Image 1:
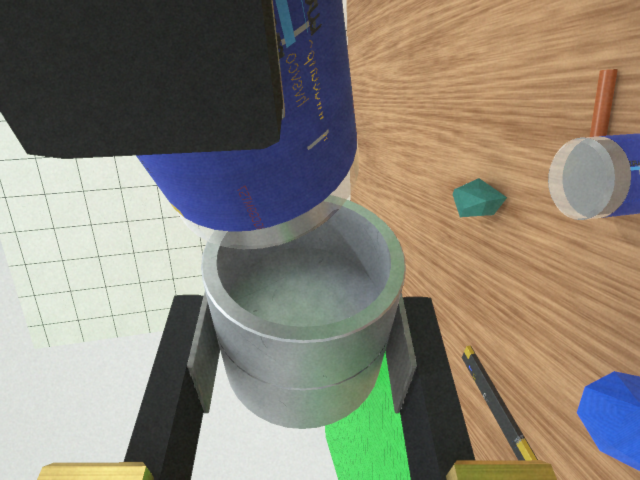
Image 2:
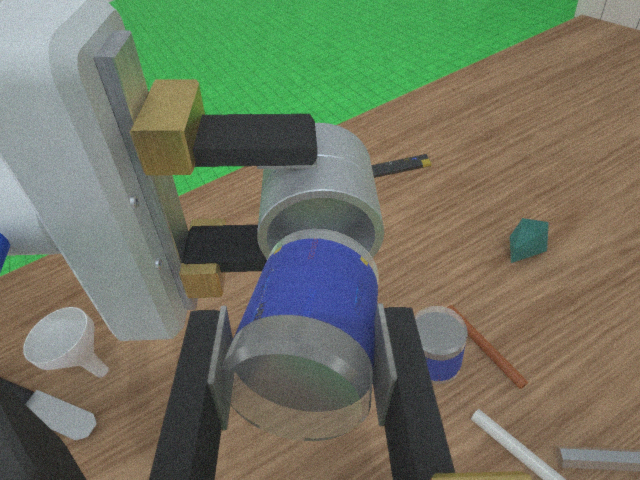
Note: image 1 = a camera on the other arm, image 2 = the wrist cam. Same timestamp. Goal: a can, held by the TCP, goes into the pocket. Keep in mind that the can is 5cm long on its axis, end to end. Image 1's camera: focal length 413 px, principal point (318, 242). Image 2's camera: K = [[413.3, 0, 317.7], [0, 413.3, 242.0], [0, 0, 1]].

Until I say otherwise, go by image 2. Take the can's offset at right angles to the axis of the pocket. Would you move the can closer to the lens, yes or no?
No
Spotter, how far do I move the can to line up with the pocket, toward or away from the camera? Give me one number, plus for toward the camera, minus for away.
-7.6 mm
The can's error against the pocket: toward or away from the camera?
Toward
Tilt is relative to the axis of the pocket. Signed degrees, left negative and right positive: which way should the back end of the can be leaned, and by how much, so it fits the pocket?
+10°
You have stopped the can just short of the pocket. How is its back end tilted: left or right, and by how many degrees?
Left, 10°
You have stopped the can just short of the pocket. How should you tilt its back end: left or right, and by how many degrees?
Right, 10°
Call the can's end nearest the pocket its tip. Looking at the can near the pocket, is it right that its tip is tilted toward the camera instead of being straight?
No
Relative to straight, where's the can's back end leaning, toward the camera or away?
It's leaning toward the camera.
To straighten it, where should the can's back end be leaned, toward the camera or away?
It should be leaned away from the camera.
